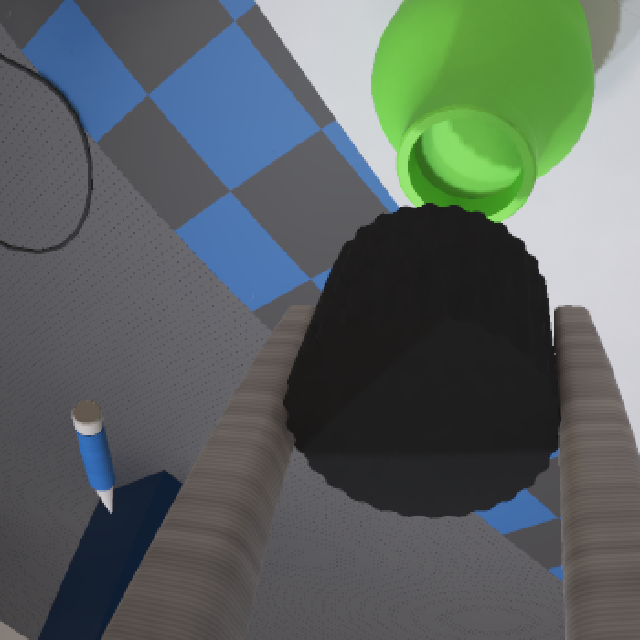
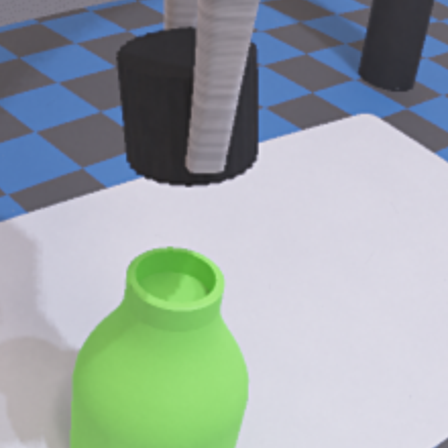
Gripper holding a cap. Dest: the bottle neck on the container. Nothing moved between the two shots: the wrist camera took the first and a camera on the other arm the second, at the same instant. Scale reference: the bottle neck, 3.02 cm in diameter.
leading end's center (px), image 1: [437, 303]
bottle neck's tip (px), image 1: [465, 170]
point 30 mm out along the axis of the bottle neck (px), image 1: [449, 255]
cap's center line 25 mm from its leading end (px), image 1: [424, 403]
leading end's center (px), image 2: [192, 153]
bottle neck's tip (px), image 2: [176, 275]
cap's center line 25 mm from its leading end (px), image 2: [187, 68]
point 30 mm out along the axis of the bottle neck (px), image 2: [186, 193]
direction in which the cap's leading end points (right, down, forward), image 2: [0.11, 0.78, 0.62]
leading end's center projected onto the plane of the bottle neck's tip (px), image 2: [176, 276]
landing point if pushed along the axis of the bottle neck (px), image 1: [463, 170]
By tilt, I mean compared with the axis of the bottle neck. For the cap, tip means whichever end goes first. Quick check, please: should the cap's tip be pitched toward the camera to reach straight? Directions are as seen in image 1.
Yes
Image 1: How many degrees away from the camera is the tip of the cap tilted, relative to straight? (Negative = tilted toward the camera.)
8.6°
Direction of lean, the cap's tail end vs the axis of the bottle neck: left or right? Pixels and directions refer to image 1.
right
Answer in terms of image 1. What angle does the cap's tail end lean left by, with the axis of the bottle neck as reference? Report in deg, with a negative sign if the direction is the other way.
-1.6
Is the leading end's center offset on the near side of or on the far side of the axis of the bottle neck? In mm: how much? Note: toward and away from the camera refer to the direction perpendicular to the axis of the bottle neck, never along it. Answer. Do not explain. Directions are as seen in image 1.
0 mm
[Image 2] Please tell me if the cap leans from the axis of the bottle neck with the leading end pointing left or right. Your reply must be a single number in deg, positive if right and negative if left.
8.6
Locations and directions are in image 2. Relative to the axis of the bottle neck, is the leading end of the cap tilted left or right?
right
